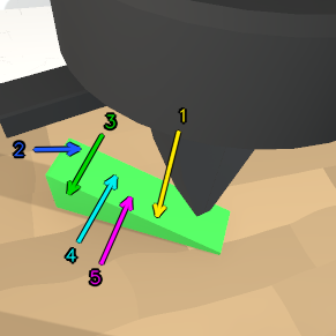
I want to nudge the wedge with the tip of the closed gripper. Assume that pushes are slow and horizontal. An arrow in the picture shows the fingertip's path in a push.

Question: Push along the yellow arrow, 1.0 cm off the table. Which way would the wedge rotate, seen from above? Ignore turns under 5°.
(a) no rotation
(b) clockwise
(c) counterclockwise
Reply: b
